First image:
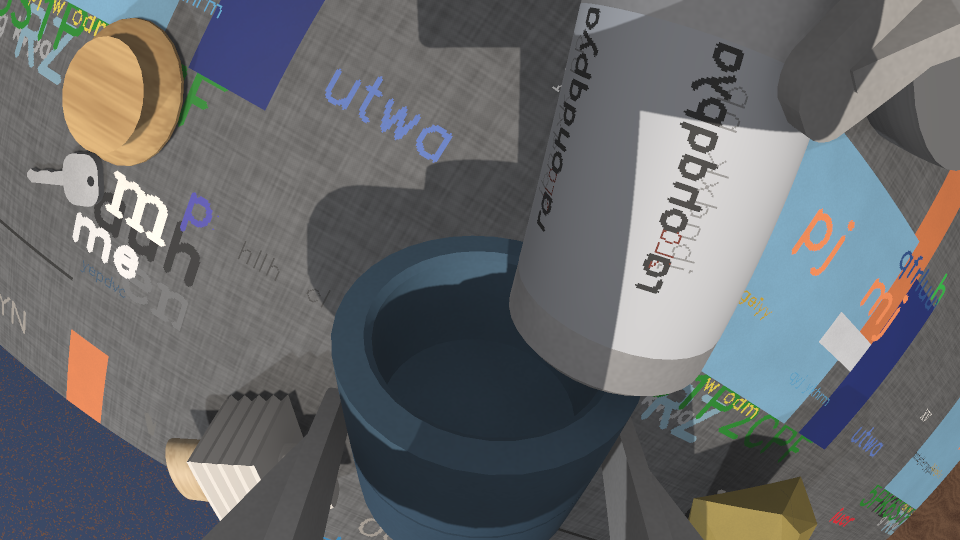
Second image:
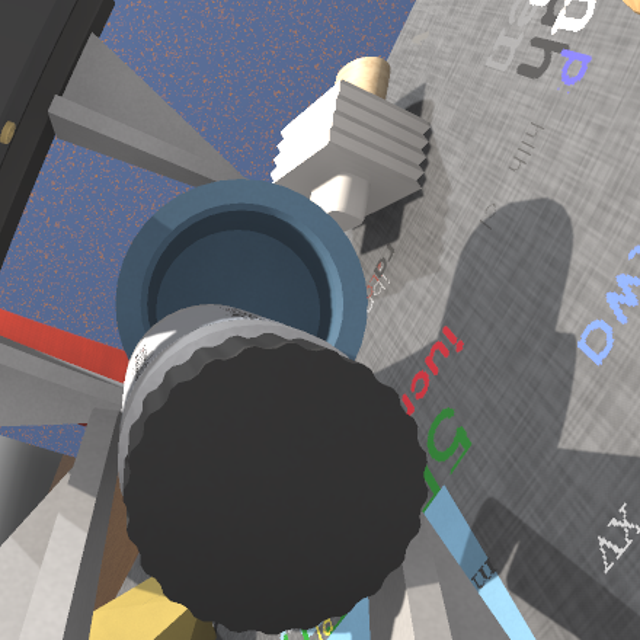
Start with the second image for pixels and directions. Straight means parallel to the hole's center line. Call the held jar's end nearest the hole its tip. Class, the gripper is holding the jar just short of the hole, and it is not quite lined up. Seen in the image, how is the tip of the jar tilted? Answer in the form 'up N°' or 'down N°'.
up 7°
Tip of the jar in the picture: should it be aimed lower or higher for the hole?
lower
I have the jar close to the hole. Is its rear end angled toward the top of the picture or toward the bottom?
Bottom
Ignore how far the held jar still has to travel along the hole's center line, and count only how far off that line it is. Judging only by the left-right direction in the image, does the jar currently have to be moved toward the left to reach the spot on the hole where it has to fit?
No
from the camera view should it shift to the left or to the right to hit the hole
to the right
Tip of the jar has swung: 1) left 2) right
1
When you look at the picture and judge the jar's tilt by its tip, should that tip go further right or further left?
The tip should go further right.
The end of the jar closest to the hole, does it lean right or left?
It leans left.
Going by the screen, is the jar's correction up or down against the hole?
The correction is up on the screen.
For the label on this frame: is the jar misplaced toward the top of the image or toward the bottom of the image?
Bottom
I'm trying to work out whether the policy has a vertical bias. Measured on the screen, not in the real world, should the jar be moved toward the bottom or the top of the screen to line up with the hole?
Top
